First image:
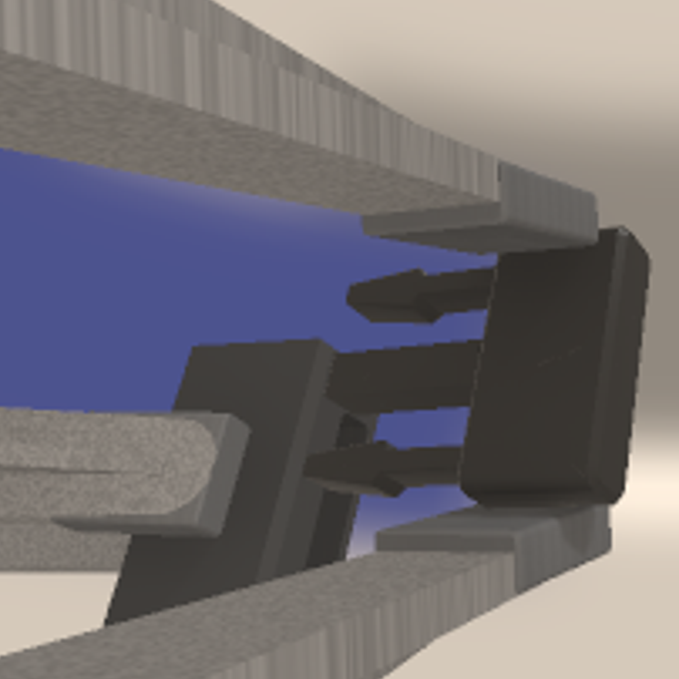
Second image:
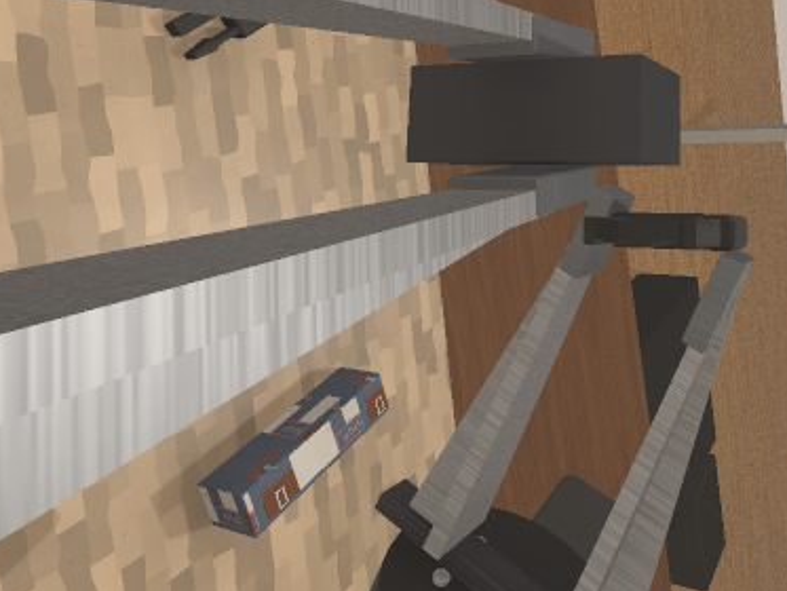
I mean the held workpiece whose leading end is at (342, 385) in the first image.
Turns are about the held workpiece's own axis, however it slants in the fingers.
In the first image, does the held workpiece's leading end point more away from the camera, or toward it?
away

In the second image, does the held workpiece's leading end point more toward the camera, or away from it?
toward

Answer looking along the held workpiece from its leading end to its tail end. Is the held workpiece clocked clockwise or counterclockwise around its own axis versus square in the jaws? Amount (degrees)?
counterclockwise, 25.4°
